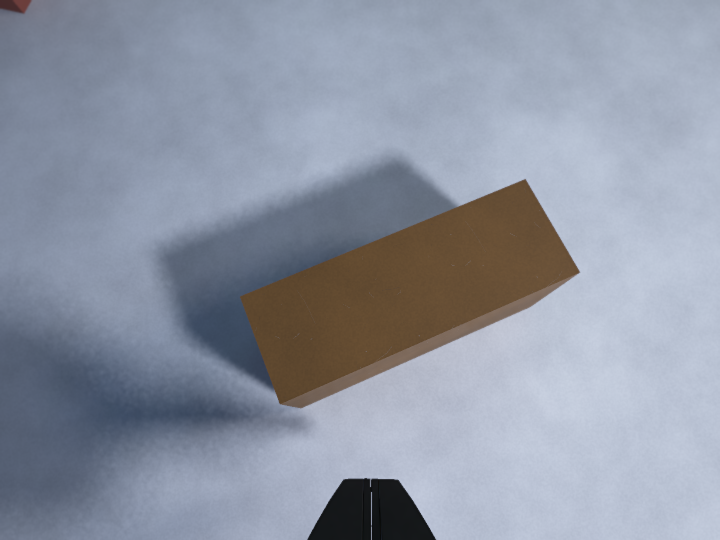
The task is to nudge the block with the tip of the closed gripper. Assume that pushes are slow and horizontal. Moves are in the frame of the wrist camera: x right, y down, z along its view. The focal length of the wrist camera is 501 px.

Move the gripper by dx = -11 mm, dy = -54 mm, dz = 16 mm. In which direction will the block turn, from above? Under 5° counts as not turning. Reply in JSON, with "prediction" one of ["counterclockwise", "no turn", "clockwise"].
{"prediction": "clockwise"}
